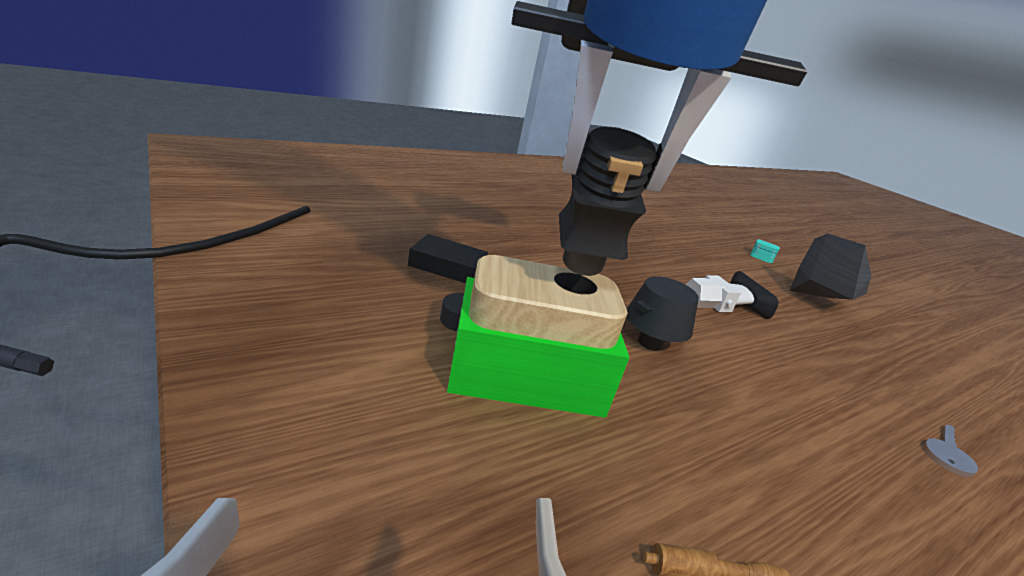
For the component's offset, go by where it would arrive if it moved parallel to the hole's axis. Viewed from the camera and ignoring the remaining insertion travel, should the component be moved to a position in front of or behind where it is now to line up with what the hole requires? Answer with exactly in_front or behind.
behind
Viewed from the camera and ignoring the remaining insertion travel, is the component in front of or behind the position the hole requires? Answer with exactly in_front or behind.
in_front
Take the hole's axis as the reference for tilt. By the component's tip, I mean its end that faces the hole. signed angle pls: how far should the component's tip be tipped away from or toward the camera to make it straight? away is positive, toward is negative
-12°
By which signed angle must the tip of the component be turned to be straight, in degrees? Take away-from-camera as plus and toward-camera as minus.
-12°
